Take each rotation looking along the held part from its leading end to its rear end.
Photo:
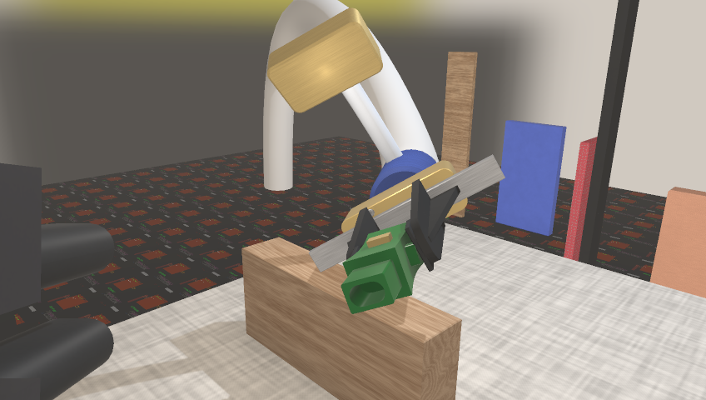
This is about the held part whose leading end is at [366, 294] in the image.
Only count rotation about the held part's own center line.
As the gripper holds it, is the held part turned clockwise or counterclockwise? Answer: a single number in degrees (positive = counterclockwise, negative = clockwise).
-9
